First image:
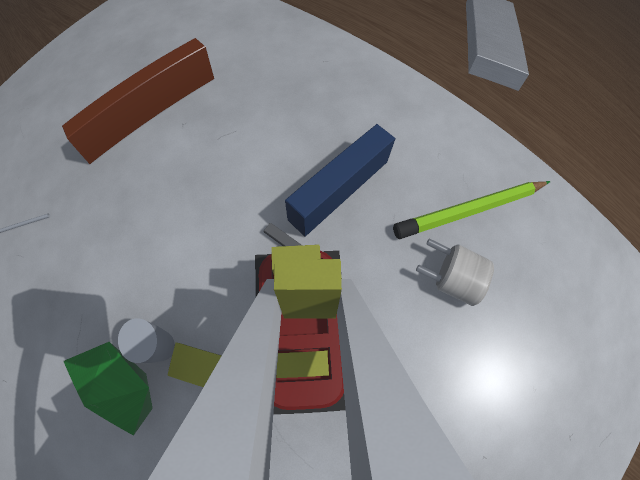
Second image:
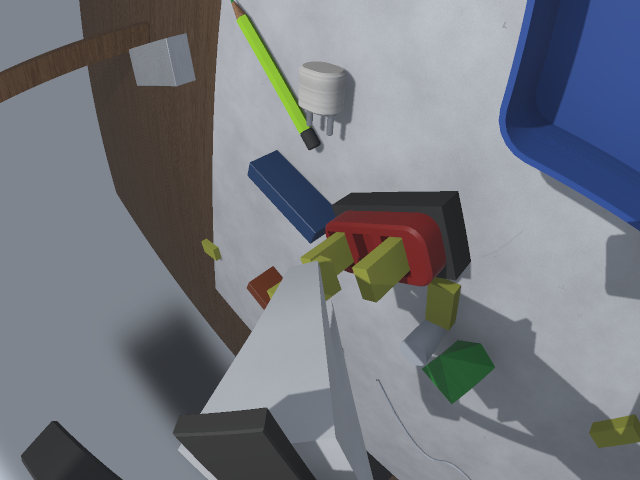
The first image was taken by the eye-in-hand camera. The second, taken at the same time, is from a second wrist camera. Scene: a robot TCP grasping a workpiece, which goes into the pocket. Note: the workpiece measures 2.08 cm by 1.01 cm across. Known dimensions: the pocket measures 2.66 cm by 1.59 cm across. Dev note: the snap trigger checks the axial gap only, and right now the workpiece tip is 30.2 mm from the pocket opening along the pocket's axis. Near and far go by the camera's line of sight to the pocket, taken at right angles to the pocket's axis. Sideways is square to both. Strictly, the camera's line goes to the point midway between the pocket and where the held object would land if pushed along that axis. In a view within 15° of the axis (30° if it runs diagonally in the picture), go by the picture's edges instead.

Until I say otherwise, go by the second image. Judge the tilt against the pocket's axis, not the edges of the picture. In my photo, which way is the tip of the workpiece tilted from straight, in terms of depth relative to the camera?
Toward the camera
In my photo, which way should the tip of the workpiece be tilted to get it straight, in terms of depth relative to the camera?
Away from the camera
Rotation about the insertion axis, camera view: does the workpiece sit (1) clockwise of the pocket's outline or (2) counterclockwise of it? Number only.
1
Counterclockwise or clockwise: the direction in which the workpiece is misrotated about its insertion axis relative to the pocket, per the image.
clockwise
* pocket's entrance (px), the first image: (300, 319)
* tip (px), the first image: (309, 306)
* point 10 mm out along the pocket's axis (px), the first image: (299, 316)
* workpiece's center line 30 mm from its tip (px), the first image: (308, 282)
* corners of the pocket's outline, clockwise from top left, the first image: (272, 304), (326, 301), (328, 333), (273, 336)
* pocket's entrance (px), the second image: (367, 253)
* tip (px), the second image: (331, 272)
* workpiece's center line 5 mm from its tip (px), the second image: (324, 277)
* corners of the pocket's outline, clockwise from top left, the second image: (351, 233), (370, 234), (382, 272), (363, 269)
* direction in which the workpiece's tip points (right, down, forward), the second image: [0.75, -0.47, 0.46]
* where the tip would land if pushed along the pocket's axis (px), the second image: (364, 246)
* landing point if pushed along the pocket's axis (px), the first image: (309, 316)
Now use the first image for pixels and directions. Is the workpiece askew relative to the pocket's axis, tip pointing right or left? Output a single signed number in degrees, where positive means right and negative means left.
+1
